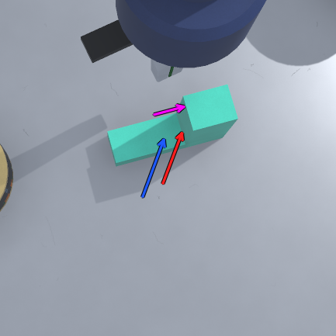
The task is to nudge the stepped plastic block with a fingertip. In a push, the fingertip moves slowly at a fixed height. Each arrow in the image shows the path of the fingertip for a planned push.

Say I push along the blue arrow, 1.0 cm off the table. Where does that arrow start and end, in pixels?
From (142, 196) to (163, 139)

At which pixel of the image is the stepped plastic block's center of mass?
(186, 124)

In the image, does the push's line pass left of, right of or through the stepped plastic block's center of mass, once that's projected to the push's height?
Left of it

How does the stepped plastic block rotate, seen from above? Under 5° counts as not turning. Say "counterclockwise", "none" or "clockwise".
clockwise
